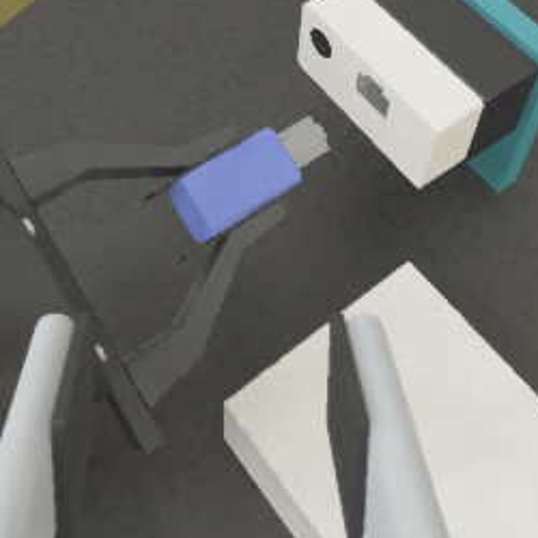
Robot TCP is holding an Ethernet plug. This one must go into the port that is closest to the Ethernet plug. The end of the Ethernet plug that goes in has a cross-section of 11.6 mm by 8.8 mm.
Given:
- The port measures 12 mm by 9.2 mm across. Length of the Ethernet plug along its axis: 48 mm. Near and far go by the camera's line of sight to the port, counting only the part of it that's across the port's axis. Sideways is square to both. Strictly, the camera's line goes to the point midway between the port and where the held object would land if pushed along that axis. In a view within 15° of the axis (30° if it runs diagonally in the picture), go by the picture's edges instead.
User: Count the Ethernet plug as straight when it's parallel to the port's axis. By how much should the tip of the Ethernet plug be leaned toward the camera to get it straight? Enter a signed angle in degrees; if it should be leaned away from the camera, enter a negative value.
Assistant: 10°
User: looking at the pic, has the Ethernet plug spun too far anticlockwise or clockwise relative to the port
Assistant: clockwise
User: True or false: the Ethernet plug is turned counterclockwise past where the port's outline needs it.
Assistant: False
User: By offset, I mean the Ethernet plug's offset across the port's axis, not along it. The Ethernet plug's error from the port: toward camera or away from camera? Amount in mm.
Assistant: Away from camera, 5 mm.
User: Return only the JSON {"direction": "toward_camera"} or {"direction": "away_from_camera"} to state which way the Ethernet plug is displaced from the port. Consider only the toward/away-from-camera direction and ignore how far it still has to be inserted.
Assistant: {"direction": "away_from_camera"}
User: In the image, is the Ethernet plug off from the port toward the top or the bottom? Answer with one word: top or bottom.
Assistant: bottom
